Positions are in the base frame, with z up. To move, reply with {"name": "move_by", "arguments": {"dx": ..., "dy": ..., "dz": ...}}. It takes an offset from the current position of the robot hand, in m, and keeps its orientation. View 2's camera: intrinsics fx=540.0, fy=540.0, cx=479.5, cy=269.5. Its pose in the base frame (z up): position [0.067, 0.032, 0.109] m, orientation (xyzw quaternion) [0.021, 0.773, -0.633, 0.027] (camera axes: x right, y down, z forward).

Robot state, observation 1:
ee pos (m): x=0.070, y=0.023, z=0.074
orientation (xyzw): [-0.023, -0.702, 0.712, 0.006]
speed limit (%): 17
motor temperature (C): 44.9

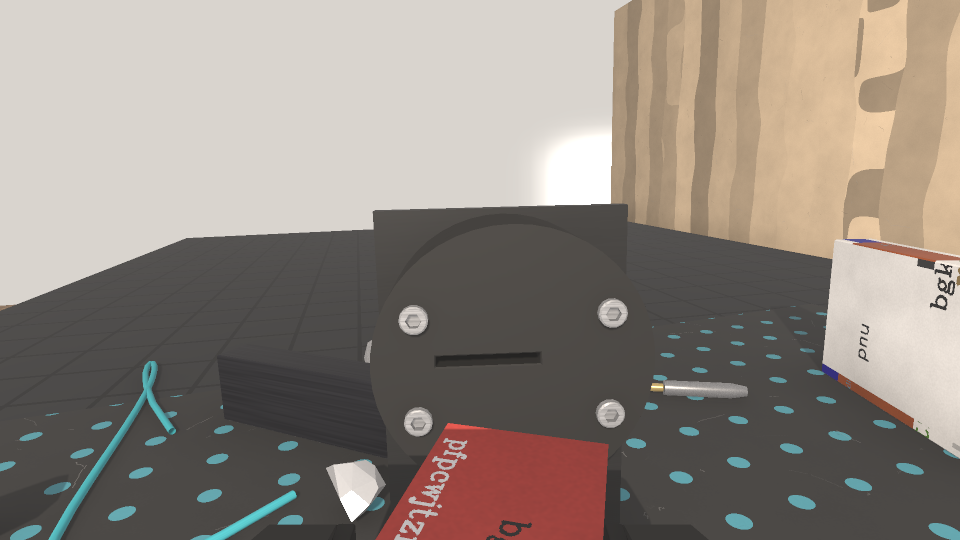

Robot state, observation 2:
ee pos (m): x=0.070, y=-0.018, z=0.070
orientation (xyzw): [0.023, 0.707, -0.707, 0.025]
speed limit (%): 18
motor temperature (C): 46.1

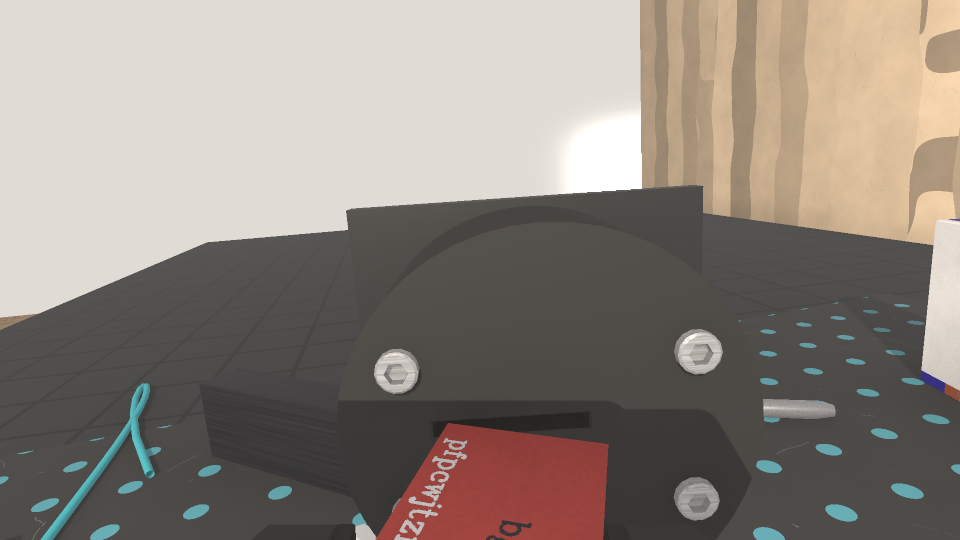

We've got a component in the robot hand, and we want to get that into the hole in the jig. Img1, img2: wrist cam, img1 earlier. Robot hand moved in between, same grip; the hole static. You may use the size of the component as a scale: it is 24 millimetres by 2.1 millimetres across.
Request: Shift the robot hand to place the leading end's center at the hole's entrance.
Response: {"name": "move_by", "arguments": {"dx": 0.002, "dy": -0.004, "dz": 0.000}}
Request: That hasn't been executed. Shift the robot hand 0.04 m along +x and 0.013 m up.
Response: {"name": "move_by", "arguments": {"dx": 0.040, "dy": 0.000, "dz": 0.013}}
